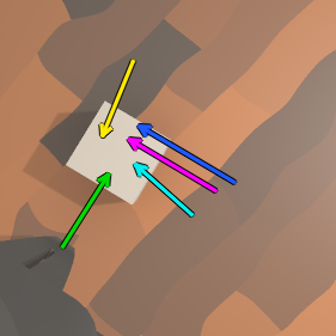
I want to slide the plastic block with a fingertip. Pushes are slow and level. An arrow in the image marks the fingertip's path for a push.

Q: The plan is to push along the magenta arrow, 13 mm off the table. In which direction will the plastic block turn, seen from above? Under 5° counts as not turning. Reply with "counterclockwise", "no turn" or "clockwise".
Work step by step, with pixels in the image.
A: The push goes from (215, 190) to (129, 139).
In the image, it goes mostly left.
The center of mass is at (121, 153).
The push's line passes above the center of mass.
Pushing left, above the center of mass, turns it counterclockwise.
Answer: counterclockwise
